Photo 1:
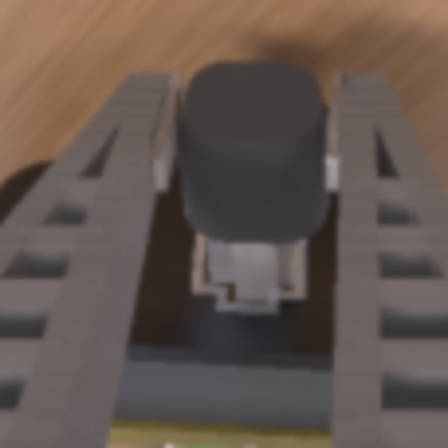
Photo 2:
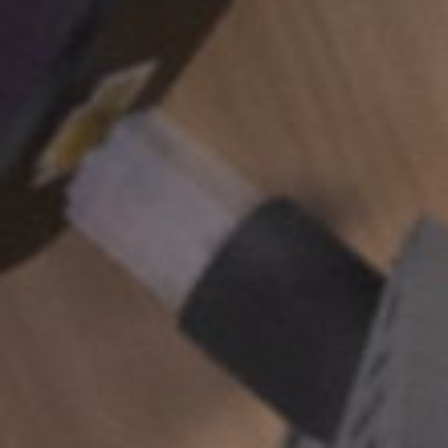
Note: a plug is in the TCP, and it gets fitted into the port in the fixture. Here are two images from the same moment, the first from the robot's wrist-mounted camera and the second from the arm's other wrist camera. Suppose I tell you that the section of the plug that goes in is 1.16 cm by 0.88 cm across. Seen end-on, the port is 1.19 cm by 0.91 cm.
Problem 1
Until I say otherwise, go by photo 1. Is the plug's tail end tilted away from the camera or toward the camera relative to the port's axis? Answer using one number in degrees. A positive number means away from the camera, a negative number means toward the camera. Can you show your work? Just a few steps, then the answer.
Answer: Tip at (258, 261)
30 mm back along its center line: (254, 130)
If it were straight, that would be at (278, 125)
The difference has a component of 7.5 px toward the camera
At about 7.69 px/mm, that's 7.5 / 7.69 = 1.0 mm
Its tail end leans asin(1.0 / 30) = 2° that way, so its tip points away from the camera
Answer: -2

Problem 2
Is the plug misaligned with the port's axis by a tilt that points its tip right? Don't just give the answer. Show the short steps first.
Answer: Tip at (258, 261)
30 mm back along its center line: (254, 130)
If it were straight, that would be at (278, 125)
The difference has a component of 23.0 px left
At about 9.36 px/mm, that's 23.0 / 9.36 = 2.5 mm
Its tail end leans asin(2.5 / 30) = 5° that way, so its tip points right
Answer: yes
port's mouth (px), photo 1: (249, 263)
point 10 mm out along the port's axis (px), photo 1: (255, 224)
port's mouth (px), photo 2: (95, 123)
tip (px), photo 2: (108, 159)
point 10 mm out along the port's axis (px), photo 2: (172, 195)
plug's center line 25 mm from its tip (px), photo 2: (310, 328)
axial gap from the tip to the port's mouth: 3.5 mm
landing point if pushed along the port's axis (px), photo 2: (81, 134)
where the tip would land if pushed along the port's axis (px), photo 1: (256, 274)
